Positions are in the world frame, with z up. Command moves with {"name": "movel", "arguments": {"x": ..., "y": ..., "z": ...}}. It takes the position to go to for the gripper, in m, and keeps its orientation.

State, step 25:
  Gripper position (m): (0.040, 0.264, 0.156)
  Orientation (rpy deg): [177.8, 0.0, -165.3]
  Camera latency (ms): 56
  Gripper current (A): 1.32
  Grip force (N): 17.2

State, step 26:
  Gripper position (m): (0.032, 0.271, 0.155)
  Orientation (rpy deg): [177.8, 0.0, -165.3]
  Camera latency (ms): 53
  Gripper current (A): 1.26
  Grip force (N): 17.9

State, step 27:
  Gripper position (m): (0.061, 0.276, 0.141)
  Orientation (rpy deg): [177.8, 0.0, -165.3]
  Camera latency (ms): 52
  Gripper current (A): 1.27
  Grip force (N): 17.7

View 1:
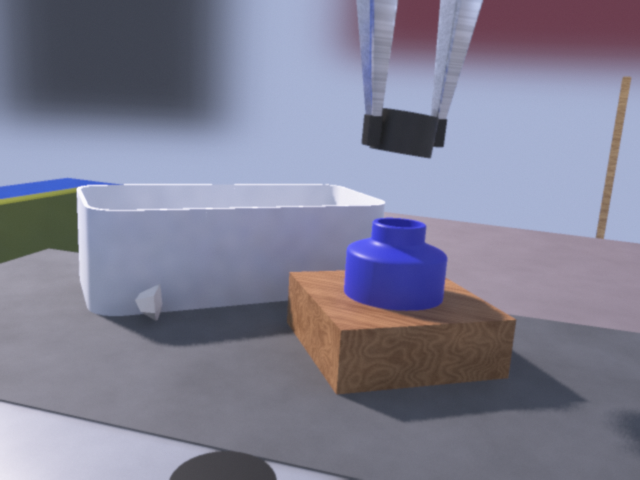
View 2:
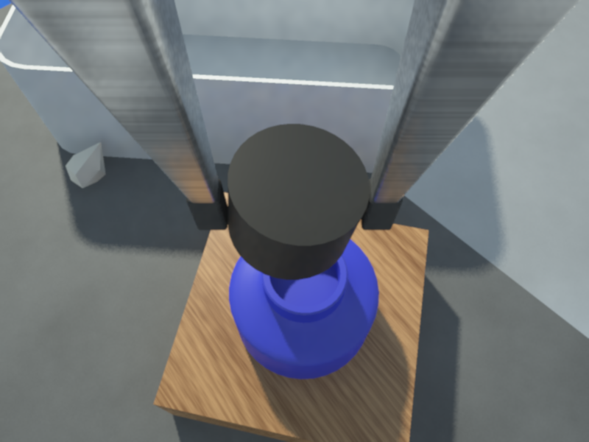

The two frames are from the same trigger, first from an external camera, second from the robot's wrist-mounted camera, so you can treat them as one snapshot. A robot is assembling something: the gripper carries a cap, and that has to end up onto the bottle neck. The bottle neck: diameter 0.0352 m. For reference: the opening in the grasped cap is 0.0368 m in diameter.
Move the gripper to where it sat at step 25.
{"name": "movel", "arguments": {"x": 0.040, "y": 0.264, "z": 0.156}}
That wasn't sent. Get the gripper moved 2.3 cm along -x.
{"name": "movel", "arguments": {"x": 0.038, "y": 0.276, "z": 0.141}}
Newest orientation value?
[177.8, 0.0, -165.3]
